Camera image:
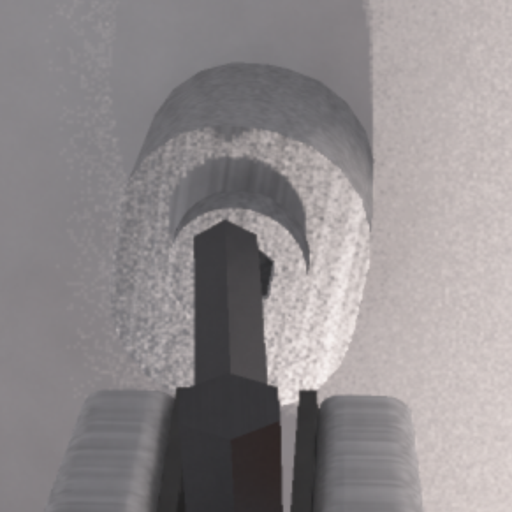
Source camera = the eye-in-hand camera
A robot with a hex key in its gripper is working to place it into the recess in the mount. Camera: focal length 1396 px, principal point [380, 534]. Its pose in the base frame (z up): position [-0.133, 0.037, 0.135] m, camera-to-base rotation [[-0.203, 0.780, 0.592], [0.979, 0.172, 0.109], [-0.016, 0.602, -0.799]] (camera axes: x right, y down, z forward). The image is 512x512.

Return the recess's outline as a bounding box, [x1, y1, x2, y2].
[202, 240, 272, 305]

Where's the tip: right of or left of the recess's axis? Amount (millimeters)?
1.4 mm left

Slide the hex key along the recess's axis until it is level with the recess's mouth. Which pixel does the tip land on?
[233, 219]

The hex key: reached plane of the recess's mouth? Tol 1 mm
No

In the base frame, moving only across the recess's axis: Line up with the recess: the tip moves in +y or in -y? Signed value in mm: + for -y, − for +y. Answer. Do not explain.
-1.1

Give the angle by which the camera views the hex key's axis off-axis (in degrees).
29

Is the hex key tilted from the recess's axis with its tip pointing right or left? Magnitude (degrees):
8° left

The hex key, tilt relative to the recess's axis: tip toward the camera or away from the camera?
Toward

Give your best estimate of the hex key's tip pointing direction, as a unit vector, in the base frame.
[-0.04, -0.13, -0.99]

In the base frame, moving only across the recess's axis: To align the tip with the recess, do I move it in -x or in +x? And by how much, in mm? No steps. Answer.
5.1 mm +x

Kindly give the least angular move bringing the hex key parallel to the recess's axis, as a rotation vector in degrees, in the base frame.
[7, -2, 0]

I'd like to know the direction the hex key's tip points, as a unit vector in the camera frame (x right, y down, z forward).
[-0.10, -0.65, 0.75]

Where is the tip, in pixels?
[226, 249]

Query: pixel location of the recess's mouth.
[237, 273]

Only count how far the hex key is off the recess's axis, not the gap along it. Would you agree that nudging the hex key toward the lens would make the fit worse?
Yes

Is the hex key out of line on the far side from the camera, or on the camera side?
On the camera side, 5.0 mm.

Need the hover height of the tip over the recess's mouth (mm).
6.1

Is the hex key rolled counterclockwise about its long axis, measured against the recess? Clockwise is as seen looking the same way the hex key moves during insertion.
Yes

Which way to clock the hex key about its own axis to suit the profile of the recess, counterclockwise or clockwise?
Clockwise
